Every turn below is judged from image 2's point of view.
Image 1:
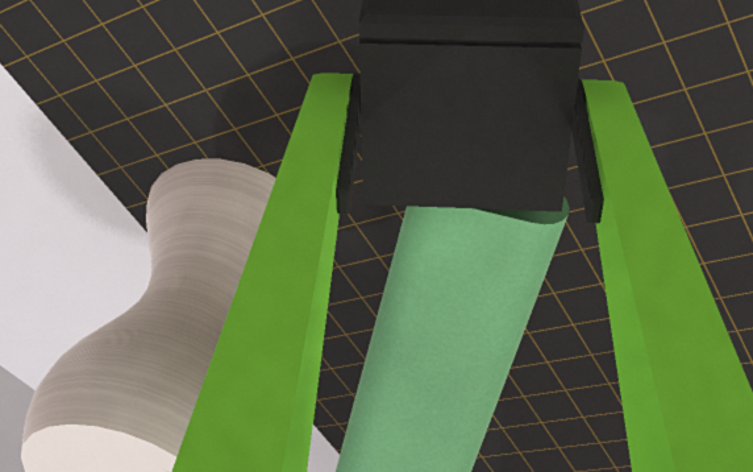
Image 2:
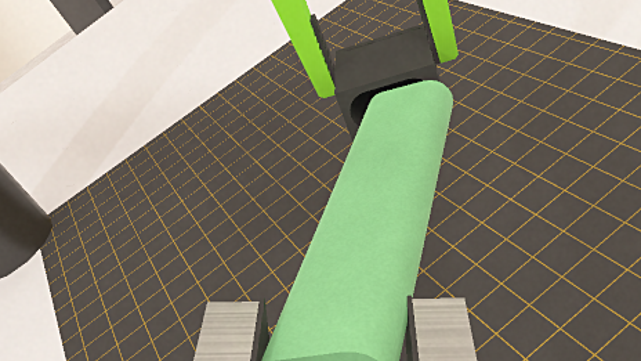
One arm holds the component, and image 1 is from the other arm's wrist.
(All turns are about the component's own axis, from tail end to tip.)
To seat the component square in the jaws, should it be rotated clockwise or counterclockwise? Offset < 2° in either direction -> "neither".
clockwise
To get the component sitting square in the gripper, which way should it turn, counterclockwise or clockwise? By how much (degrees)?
clockwise, 20°
